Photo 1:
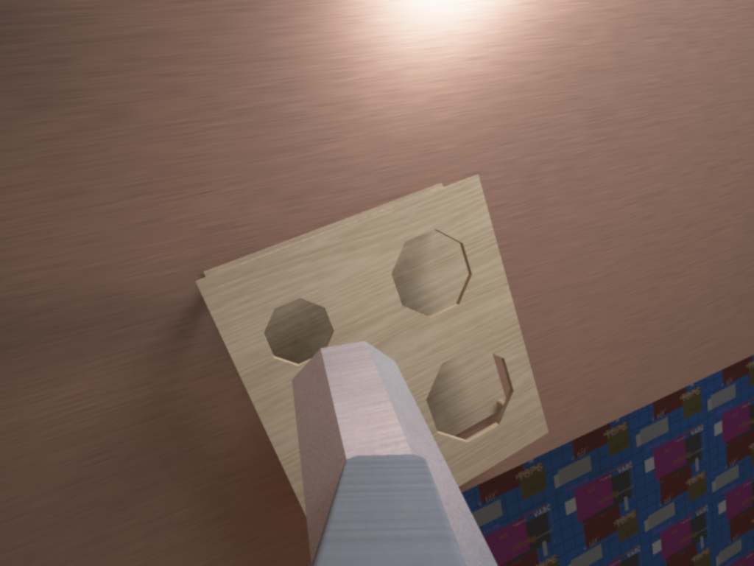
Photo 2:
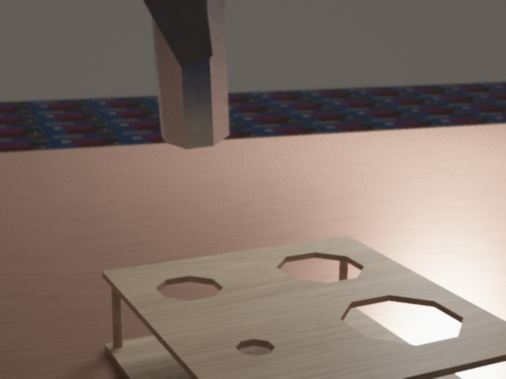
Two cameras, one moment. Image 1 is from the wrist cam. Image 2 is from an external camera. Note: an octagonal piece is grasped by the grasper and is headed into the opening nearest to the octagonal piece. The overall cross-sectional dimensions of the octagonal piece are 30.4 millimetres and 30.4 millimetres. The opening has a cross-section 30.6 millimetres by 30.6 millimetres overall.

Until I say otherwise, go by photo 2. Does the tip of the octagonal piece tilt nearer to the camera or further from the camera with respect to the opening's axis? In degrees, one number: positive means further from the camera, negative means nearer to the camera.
17
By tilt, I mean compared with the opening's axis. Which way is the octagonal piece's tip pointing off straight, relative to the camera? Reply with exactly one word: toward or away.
away
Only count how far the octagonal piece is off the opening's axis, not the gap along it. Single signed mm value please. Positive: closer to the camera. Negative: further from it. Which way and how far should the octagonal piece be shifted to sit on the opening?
1.9
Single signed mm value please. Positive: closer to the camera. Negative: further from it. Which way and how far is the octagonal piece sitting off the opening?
-1.9
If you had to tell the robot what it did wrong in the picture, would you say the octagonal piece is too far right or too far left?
I'd say it's too far right.
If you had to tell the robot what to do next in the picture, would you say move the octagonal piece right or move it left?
I'd say move it left.
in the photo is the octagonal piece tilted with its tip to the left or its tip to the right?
right
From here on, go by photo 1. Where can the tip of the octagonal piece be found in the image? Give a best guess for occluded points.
x=346, y=387
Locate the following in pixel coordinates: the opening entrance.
x=299, y=332
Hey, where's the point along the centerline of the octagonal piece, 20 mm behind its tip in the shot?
x=360, y=437
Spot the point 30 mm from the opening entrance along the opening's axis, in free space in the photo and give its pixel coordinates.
x=310, y=350
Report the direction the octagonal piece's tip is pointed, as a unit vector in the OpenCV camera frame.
[-0.25, -0.41, 0.88]
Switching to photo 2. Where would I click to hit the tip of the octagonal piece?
x=194, y=132
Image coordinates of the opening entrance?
x=189, y=287
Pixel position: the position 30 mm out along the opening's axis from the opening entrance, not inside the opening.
x=189, y=229
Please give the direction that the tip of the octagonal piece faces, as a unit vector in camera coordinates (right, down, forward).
[0.02, 0.85, 0.53]
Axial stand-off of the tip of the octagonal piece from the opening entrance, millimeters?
77.2 mm
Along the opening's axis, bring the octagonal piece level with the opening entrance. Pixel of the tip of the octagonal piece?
x=195, y=286
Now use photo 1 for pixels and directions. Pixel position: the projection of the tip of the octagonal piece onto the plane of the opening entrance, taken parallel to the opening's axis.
x=306, y=328
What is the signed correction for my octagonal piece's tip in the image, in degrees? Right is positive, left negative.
-3°
